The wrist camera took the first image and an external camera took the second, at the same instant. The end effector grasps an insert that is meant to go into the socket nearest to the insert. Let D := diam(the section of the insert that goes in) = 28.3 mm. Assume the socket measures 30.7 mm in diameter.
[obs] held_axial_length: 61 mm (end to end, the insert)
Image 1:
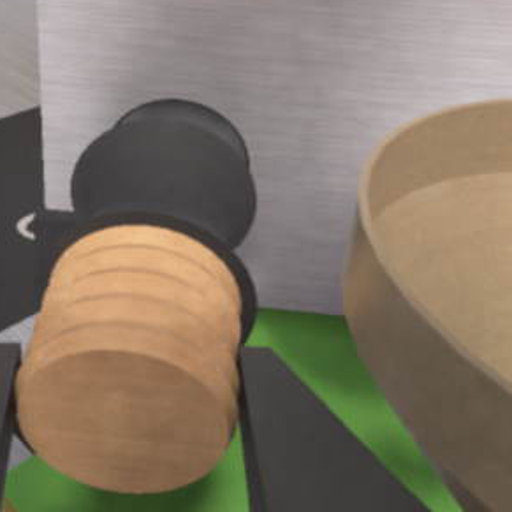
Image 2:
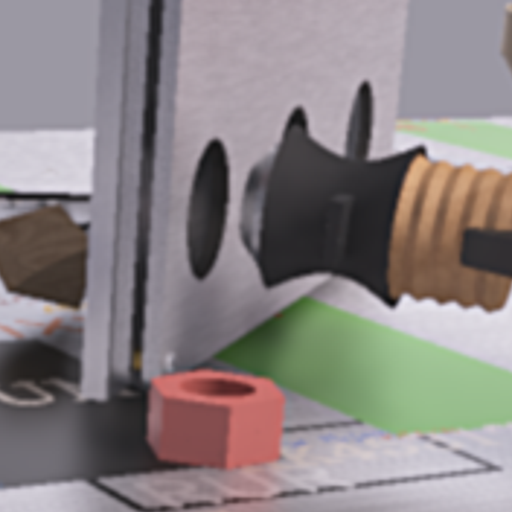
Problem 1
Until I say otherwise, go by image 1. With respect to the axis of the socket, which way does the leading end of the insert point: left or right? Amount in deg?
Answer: 1° left

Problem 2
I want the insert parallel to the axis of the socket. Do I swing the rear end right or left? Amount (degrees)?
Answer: 1° left

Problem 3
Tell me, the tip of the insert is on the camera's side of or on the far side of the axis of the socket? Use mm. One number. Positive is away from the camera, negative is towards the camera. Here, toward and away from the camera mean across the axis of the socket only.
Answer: -3

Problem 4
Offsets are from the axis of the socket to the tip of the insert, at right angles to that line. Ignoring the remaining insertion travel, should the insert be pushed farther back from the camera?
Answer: Yes.

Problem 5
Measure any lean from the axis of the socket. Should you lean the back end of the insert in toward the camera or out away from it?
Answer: toward

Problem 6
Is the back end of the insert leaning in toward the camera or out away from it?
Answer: away
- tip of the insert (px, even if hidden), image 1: (166, 179)
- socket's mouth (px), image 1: (175, 166)
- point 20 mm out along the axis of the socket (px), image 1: (165, 217)
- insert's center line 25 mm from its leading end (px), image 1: (152, 257)
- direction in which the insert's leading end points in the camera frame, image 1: [0.10, -0.52, 0.85]
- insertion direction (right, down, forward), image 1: [0.11, -0.47, 0.87]
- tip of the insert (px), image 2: (251, 203)
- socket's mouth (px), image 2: (208, 209)
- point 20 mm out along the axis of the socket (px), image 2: (292, 218)
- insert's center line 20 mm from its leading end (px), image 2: (336, 216)
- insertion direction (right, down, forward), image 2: [-0.93, -0.18, 0.31]
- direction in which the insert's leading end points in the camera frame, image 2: [-0.93, -0.22, 0.28]
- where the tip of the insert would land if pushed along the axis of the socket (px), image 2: (208, 198)
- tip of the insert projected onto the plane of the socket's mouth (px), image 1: (171, 155)

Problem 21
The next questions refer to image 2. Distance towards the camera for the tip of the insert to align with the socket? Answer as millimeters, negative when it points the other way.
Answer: -1

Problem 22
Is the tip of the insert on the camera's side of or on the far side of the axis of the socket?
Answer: camera's side
